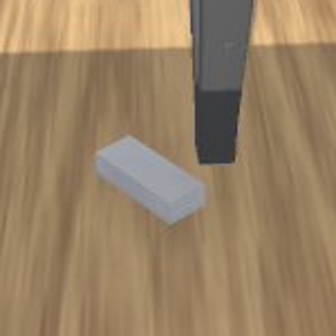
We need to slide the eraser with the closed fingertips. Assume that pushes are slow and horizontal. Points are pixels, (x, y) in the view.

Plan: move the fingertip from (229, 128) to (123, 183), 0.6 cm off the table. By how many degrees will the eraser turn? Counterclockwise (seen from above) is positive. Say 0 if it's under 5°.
49
